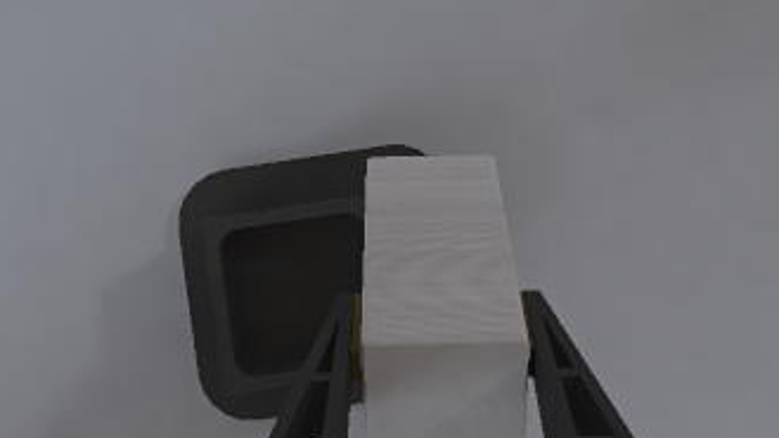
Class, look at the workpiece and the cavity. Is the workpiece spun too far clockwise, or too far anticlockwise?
clockwise

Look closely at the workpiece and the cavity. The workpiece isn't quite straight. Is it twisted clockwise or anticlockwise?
clockwise

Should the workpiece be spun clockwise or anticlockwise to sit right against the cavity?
anticlockwise

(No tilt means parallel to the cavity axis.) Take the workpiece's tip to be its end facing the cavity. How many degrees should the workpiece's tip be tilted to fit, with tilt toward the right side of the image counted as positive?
-2°

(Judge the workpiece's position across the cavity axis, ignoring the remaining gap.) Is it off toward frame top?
Yes

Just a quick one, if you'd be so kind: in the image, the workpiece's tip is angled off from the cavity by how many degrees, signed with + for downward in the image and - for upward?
-29°

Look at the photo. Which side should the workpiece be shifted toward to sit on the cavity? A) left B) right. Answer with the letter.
A

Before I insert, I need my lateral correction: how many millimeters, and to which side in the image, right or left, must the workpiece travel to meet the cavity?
25 mm, left

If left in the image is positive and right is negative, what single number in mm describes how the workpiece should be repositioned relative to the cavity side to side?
+25 mm
